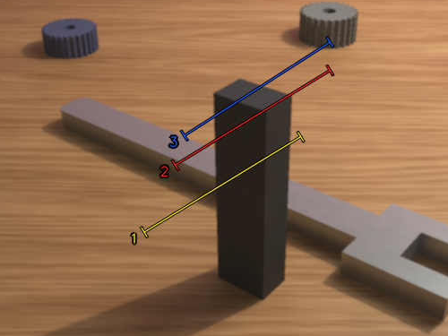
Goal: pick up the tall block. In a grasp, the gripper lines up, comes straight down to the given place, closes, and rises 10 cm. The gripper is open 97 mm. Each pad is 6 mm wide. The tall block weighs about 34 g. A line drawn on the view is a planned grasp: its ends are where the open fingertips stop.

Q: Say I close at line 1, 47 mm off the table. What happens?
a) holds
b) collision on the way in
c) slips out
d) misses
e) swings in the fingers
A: a
